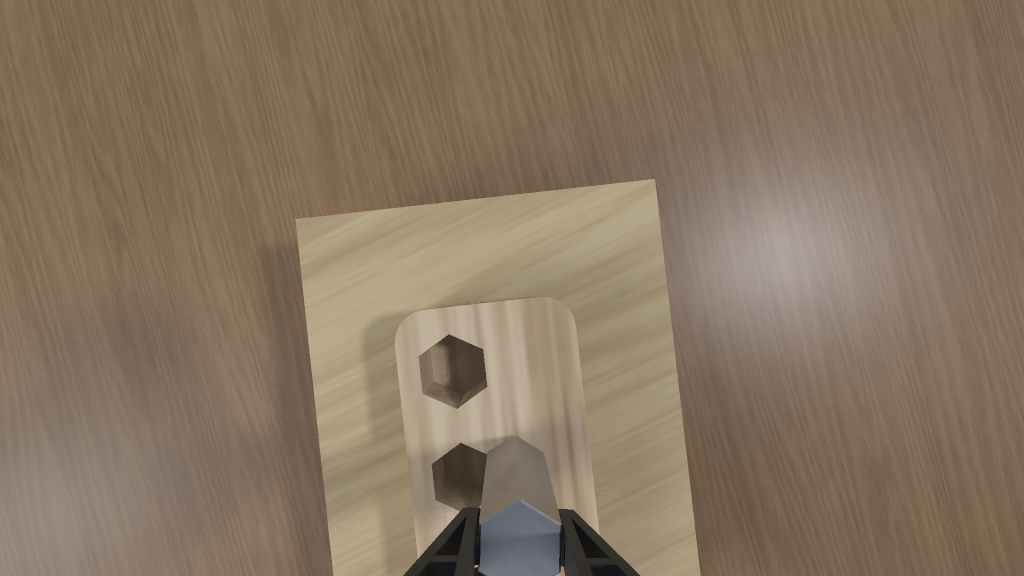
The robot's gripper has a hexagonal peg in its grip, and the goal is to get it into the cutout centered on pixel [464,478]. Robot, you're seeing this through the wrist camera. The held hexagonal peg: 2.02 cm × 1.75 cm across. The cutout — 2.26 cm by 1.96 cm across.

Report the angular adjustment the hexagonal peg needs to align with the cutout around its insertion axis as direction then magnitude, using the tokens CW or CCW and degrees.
CCW 8

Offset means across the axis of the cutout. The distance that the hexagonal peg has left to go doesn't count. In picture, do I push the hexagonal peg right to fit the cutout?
No

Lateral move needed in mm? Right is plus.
-15 mm

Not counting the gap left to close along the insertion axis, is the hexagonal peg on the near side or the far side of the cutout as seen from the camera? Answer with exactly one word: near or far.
near

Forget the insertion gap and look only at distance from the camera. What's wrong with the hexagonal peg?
Too close to the camera.

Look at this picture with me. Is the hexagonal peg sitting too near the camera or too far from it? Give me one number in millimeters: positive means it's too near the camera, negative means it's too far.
+6 mm
